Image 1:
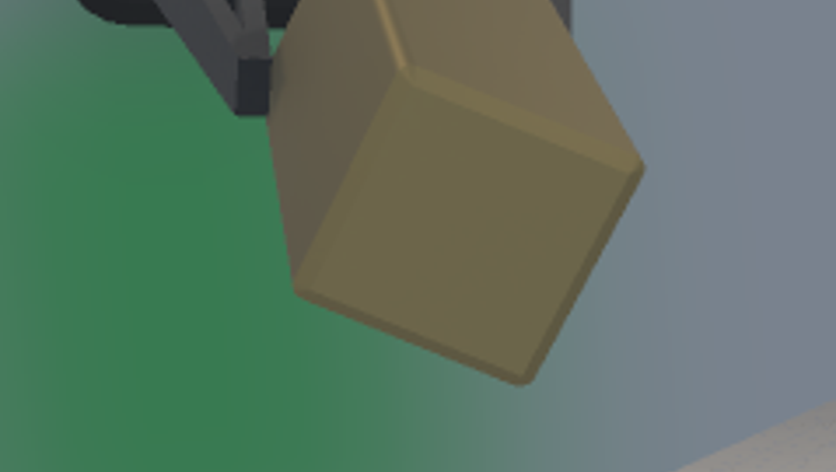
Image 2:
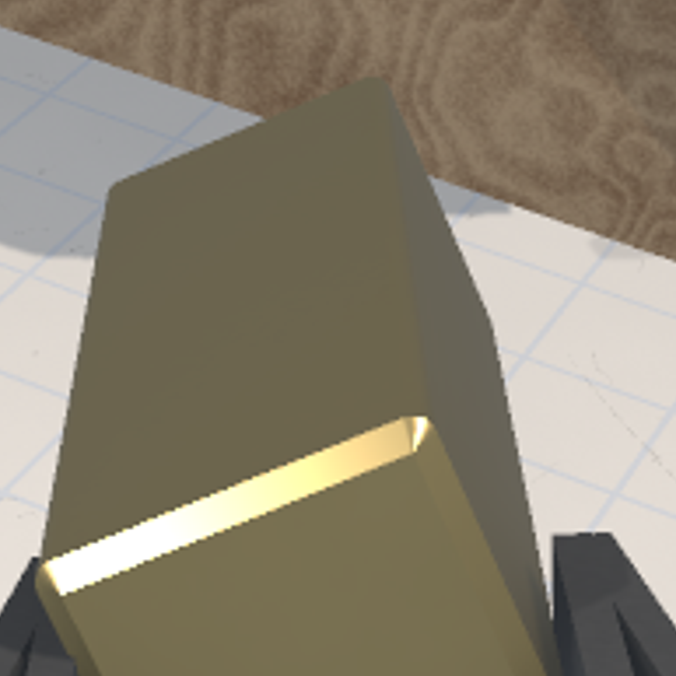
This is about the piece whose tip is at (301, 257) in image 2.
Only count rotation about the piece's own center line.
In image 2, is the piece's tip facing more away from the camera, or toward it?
away
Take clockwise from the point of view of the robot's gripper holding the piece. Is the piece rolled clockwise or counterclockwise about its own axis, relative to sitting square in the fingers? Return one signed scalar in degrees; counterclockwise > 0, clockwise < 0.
21
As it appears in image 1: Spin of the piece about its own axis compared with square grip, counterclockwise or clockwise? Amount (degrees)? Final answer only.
clockwise, 21°
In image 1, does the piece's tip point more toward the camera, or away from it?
toward
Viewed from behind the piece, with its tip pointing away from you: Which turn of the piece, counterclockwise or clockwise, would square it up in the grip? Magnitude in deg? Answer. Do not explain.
clockwise, 21°
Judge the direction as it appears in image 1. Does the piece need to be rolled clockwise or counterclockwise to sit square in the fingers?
counterclockwise
